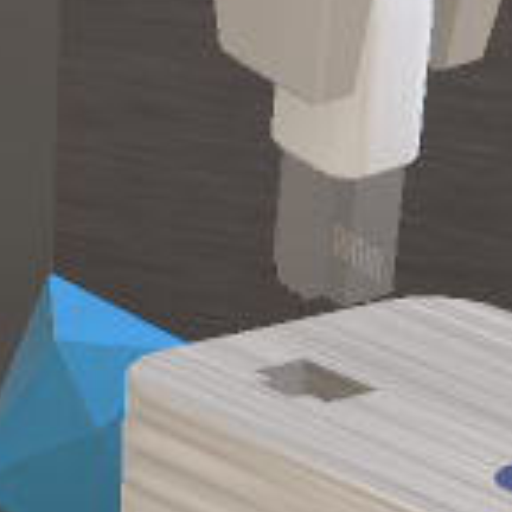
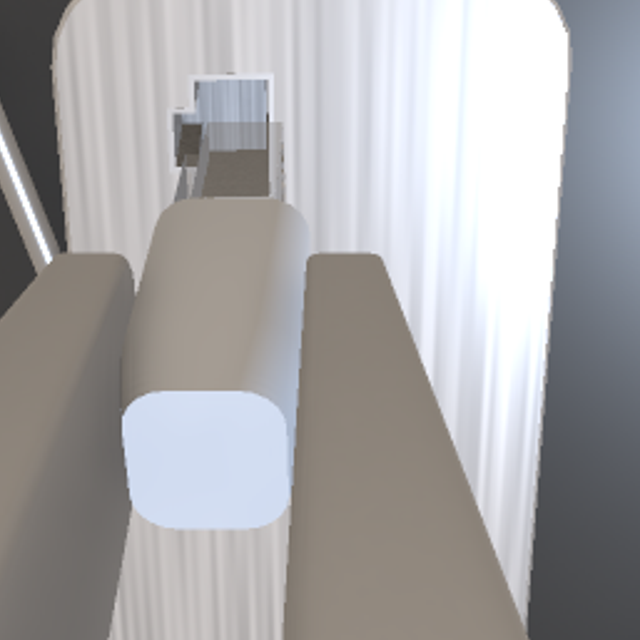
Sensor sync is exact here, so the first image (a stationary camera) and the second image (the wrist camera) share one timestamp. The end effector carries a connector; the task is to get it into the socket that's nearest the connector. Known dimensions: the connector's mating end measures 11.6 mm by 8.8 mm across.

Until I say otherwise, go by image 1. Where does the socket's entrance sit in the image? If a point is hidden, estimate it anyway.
[315, 380]

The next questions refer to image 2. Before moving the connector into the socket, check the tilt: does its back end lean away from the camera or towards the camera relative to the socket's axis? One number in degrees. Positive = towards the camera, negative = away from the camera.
-9

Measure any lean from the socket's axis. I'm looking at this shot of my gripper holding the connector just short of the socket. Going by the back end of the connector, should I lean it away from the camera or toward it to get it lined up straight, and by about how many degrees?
Toward the camera, 9°

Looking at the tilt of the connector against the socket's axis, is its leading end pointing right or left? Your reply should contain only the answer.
Right

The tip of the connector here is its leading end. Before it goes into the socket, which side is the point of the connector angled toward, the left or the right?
It's angled toward the right.

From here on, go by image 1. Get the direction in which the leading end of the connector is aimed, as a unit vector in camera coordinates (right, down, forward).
[-0.09, 0.81, 0.58]

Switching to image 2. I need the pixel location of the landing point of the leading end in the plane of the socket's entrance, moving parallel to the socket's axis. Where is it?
[247, 140]

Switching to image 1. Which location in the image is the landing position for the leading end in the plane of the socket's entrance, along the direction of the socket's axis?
[327, 378]

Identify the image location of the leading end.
[331, 278]

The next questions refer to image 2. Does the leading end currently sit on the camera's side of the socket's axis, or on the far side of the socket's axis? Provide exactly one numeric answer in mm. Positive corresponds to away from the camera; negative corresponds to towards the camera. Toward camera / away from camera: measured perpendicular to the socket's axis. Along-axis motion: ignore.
0.1

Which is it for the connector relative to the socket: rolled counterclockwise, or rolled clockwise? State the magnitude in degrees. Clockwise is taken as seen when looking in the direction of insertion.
Counterclockwise, 1°

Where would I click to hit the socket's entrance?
[232, 139]

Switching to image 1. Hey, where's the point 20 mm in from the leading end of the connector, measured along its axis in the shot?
[348, 104]

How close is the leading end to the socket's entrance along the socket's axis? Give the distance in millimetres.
11.0 mm

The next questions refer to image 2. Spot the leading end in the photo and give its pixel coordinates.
[248, 178]
